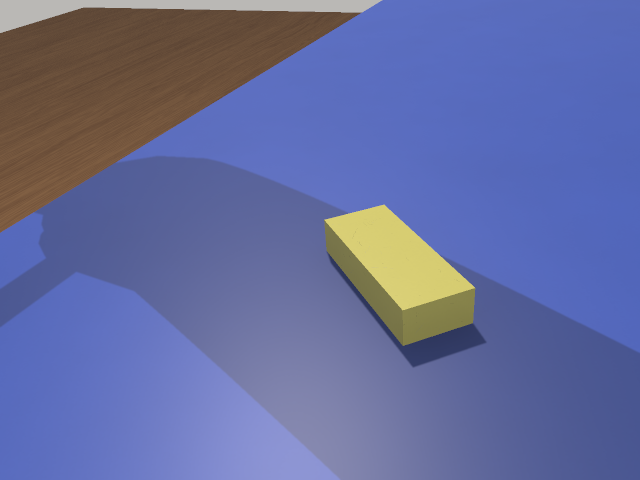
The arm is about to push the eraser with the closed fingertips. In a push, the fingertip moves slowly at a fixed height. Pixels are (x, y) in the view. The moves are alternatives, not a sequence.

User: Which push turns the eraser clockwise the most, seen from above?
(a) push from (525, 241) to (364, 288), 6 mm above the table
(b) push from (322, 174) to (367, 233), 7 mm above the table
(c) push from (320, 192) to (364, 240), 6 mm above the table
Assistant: (a)

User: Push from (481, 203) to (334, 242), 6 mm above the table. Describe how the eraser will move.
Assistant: It slides, and turns counterclockwise by about 35° (seen from above).

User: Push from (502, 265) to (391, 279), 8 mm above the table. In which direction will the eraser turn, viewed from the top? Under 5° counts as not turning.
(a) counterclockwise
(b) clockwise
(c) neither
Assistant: b

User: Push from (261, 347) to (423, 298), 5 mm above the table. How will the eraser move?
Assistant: It slides, and turns counterclockwise by about 25° (seen from above).

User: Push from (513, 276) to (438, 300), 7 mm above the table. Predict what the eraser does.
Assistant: It slides, and turns clockwise by about 20° (seen from above).

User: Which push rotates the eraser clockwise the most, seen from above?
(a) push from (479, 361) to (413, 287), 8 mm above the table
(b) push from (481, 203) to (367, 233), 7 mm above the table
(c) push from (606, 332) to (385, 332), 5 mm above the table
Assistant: (c)

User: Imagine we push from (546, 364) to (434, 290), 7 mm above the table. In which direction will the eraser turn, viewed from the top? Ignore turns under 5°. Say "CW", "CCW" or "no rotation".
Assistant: no rotation

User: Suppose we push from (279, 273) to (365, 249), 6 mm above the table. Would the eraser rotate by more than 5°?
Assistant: Yes.

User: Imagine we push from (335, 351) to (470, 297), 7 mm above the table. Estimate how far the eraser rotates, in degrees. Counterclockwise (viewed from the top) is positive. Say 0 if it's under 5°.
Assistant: 36

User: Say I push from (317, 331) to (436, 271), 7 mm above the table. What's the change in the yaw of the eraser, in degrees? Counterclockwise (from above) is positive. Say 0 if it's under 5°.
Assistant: 41

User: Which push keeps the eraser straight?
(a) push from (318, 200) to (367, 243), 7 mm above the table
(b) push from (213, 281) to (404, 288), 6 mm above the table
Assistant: (a)

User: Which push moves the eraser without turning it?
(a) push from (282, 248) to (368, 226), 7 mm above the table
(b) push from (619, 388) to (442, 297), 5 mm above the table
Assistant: (b)
